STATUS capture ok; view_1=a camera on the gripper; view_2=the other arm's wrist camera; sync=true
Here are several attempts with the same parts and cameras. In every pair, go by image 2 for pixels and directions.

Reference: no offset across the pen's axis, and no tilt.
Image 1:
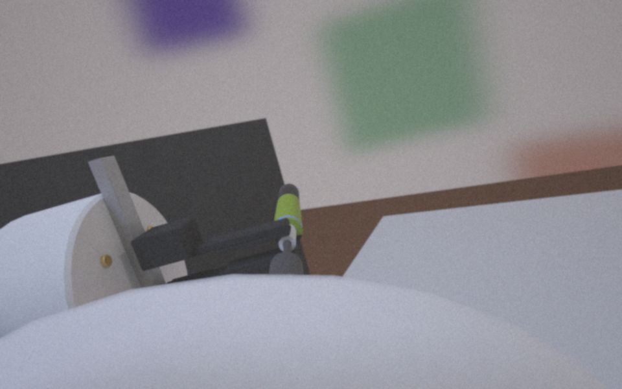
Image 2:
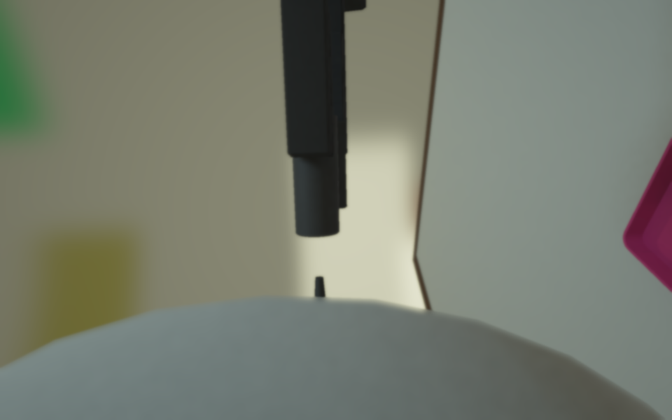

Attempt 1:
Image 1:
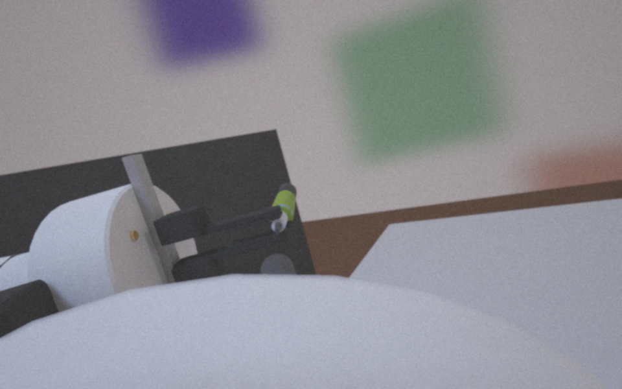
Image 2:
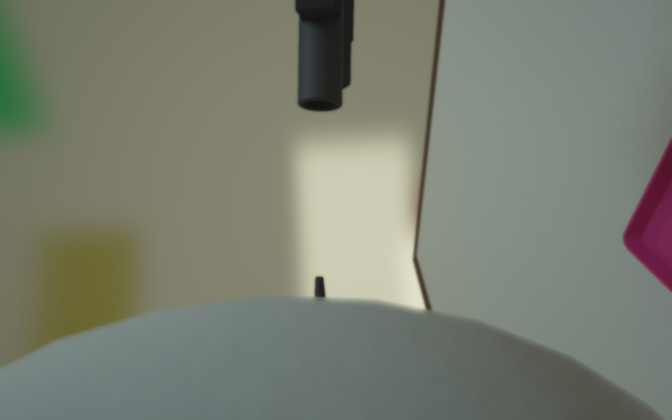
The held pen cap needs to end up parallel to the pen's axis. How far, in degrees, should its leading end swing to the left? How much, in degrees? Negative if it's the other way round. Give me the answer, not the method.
-3
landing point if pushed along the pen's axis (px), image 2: (325, 273)
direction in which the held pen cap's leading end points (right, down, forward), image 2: [-0.01, 1.00, -0.02]

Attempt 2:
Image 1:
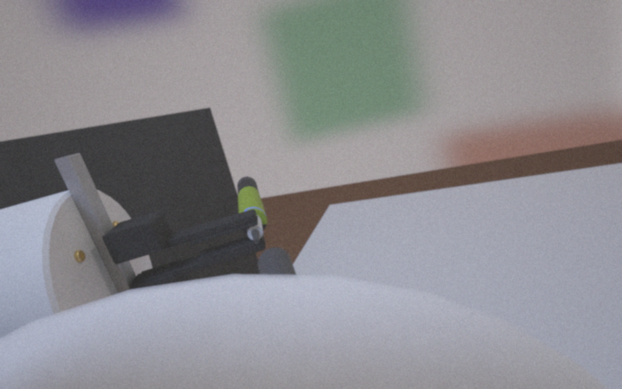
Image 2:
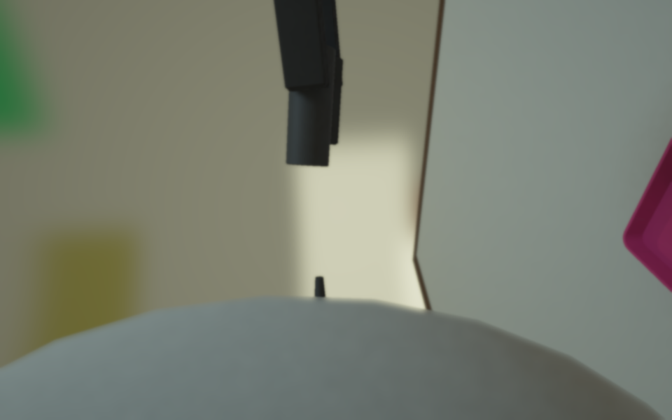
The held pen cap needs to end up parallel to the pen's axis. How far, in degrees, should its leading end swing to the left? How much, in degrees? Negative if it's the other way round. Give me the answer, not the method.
-5
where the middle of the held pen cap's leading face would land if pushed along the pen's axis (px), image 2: (311, 271)
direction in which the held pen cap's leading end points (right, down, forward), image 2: [-0.06, 0.99, 0.15]

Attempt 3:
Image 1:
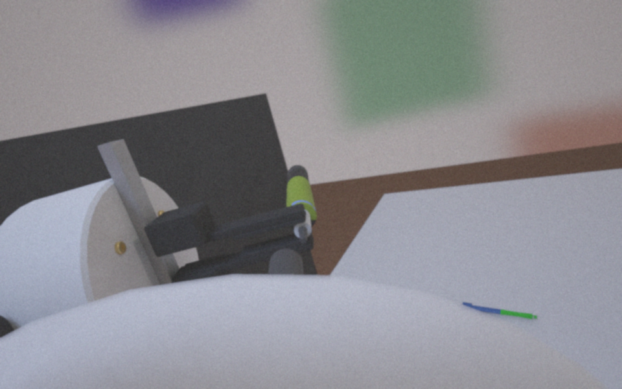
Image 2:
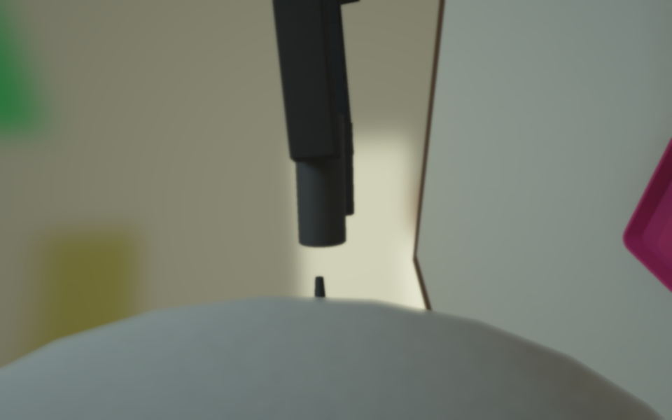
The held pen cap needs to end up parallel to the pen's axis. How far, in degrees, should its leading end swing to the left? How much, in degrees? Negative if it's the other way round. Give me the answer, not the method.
0
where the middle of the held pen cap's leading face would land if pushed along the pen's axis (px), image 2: (324, 287)
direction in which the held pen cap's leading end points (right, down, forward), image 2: [0.03, 0.99, 0.14]

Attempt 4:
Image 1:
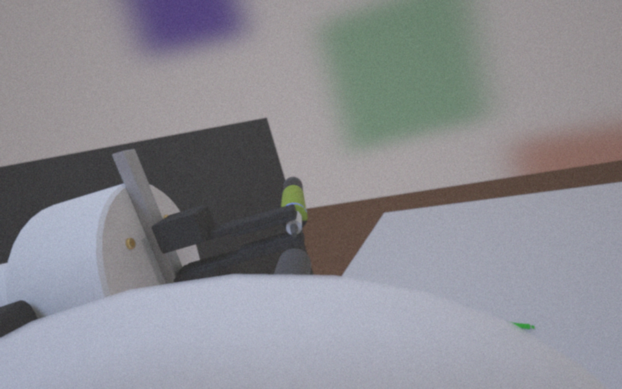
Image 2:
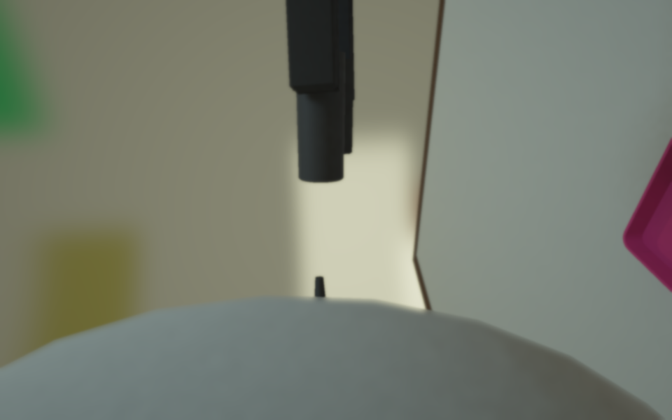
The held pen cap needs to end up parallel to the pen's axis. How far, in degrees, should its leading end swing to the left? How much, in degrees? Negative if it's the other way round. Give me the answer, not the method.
-1
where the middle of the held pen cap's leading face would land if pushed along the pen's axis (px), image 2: (324, 277)
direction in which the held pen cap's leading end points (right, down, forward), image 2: [0.00, 0.96, 0.28]
